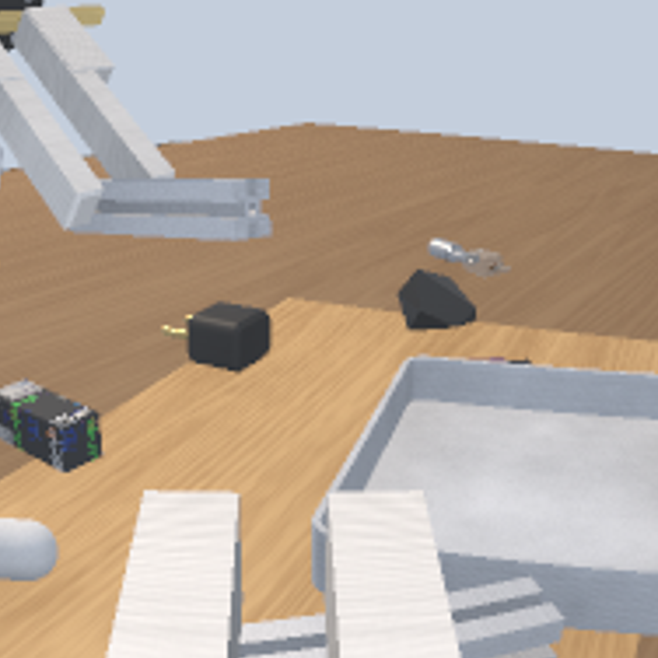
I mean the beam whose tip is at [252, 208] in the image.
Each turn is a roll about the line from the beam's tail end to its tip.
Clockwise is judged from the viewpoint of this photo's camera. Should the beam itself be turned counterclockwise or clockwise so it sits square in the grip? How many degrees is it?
counterclockwise, 8°

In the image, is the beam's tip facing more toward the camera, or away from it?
toward
